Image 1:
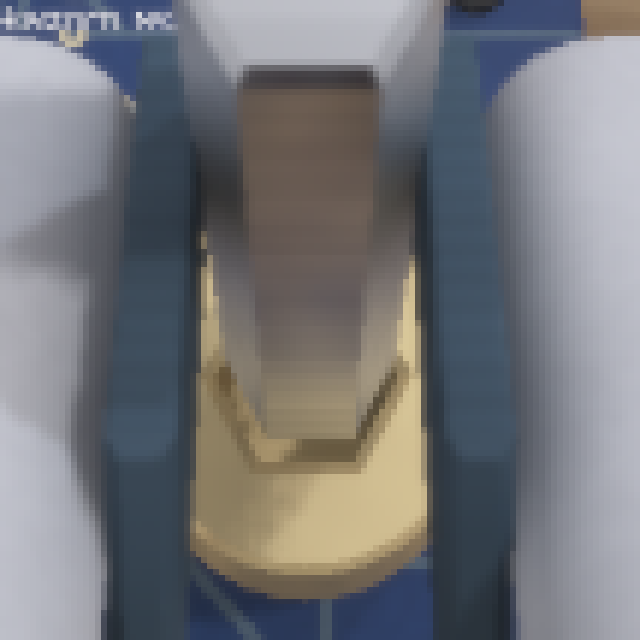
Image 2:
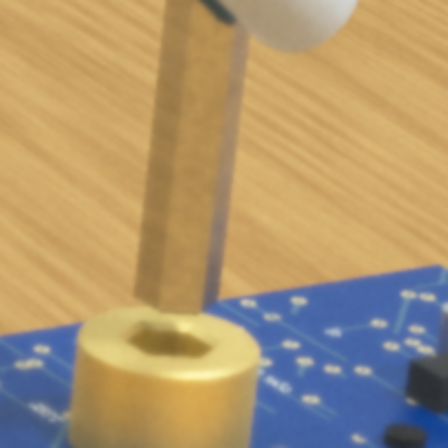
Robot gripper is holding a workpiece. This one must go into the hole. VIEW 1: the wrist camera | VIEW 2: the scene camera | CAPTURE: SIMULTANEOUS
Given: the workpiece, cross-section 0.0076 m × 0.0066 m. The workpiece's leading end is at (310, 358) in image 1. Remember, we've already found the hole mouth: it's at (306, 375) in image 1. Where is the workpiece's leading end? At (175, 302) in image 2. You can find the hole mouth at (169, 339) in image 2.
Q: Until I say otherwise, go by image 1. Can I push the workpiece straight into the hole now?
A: Yes. It's lined up and straight, so slide it straight in.
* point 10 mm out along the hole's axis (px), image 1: (306, 332)
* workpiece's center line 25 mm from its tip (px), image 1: (309, 231)
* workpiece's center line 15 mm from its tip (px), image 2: (193, 143)
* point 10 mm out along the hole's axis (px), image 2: (181, 234)
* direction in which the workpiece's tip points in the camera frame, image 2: [-0.08, 0.91, 0.41]
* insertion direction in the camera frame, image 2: [-0.08, 0.91, 0.41]
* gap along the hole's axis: 3.6 mm
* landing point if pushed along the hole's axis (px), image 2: (171, 339)
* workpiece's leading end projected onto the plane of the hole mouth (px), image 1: (310, 373)
